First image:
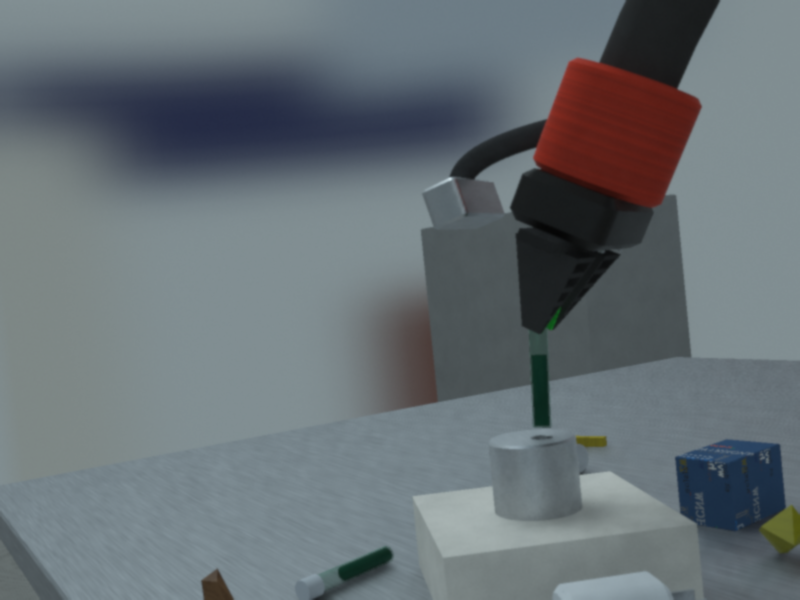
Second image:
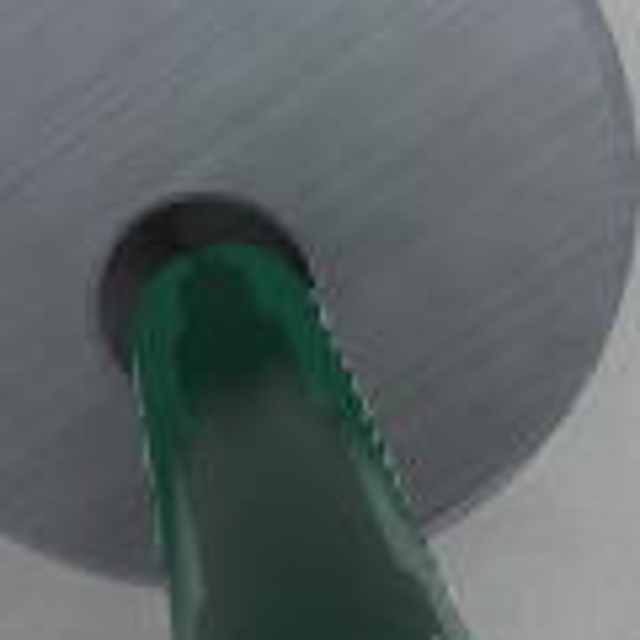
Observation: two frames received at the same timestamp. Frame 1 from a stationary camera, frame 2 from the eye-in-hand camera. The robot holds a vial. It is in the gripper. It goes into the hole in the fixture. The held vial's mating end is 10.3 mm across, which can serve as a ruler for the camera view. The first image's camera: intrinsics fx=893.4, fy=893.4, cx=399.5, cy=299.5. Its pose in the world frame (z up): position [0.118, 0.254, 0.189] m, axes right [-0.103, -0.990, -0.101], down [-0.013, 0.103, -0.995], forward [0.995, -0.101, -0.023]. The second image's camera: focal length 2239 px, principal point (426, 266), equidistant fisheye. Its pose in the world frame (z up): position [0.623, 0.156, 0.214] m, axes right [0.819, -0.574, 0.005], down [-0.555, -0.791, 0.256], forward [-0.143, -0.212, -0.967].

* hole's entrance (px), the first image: (542, 437)
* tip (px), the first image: (542, 427)
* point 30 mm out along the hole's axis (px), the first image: (536, 382)
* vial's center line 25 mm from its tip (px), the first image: (540, 382)
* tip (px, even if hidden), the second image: (225, 332)
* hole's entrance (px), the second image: (206, 310)
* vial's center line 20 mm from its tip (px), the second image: (262, 456)
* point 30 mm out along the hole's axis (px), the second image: (143, 503)
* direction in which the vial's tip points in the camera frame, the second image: [-0.17, -0.25, 0.95]
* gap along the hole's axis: 4.8 mm
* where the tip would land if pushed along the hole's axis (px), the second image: (232, 307)
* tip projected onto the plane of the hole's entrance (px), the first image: (543, 436)
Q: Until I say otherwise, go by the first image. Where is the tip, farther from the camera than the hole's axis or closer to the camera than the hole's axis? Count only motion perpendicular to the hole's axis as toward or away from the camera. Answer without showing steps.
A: farther
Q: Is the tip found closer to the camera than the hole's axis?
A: no
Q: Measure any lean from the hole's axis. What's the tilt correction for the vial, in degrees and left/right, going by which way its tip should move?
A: 3° right
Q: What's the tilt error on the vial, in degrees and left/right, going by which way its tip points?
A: 3° left
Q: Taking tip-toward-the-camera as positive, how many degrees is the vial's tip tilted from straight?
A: 9 degrees
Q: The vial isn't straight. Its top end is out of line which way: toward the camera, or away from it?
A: away
